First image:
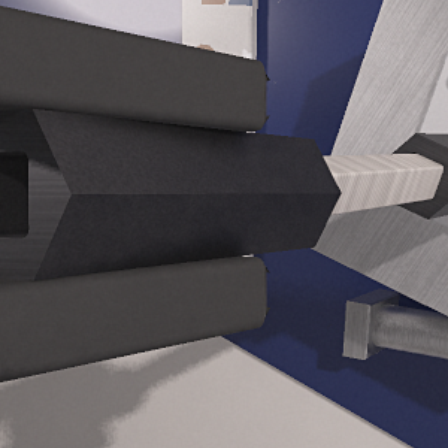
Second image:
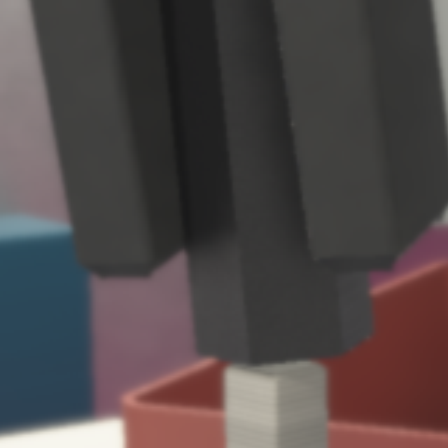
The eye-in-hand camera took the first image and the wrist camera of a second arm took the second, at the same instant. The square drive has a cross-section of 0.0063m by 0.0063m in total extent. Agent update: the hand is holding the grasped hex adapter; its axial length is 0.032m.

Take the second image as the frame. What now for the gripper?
Tilt the grasped hex adapter's tail end 4 deg to the right, pivoting on its leading end. Roll it 24 deg clockwise, as seen from its tail end. Move the grasped hex adapter 0.9 mm to the left and 0.9 mm nearer to the camera. Then slide it straight on.
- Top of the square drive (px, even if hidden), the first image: (288, 188)
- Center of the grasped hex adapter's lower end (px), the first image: (289, 193)
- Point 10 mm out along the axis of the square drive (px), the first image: (225, 194)
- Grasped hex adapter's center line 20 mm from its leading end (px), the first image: (135, 194)
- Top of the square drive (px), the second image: (275, 363)
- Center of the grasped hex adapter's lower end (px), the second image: (285, 346)
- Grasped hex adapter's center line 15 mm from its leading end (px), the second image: (268, 172)
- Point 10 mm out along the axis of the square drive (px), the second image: (273, 246)
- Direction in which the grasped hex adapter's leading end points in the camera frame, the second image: [0.11, 0.98, 0.15]
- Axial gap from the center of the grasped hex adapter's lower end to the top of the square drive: 1.3 mm
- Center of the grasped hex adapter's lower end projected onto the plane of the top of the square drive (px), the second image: (286, 361)
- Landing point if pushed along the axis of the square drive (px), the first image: (296, 192)
